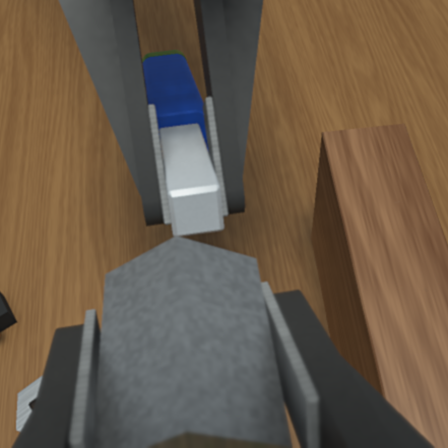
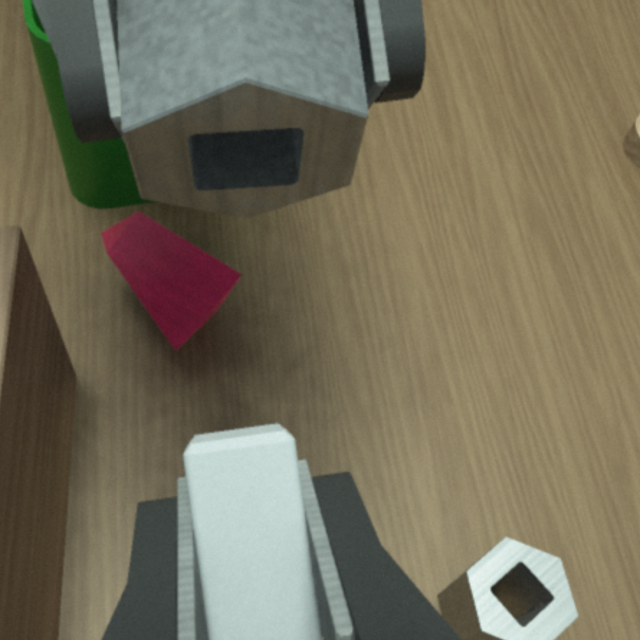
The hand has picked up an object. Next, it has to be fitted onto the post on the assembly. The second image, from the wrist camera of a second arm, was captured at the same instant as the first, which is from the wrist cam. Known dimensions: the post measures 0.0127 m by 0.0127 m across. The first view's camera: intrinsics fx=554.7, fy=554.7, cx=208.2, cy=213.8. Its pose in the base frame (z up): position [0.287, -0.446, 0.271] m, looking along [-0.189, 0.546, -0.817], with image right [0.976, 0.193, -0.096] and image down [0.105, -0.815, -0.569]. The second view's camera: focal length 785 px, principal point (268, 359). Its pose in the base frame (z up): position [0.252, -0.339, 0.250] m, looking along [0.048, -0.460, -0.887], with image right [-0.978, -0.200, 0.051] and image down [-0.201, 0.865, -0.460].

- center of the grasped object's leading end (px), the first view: (185, 292)
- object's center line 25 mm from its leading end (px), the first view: (192, 418)
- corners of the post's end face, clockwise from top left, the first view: (171, 196), (216, 190), (220, 229), (177, 236)

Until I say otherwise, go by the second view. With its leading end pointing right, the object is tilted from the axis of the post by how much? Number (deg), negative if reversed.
-3.1
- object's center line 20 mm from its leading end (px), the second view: (234, 19)

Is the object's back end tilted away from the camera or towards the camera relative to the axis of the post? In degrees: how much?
away, 15.9°

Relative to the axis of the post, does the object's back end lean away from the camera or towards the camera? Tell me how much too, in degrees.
away, 15.9°
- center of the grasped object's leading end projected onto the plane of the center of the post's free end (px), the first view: (173, 215)
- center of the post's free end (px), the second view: (237, 433)

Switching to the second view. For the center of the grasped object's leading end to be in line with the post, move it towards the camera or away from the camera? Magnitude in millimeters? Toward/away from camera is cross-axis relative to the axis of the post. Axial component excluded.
0 mm
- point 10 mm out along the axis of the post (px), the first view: (201, 233)
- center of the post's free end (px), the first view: (196, 213)

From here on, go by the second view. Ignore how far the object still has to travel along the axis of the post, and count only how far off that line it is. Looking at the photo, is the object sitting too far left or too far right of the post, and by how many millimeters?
Too far right, 5 mm

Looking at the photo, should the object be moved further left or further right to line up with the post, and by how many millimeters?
Further left, 5 mm
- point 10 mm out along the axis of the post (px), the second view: (225, 349)
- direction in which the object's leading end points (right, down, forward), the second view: [0.08, 0.96, -0.27]
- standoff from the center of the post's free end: 32 mm
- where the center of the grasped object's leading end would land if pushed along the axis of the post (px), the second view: (282, 426)
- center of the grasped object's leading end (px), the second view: (246, 161)
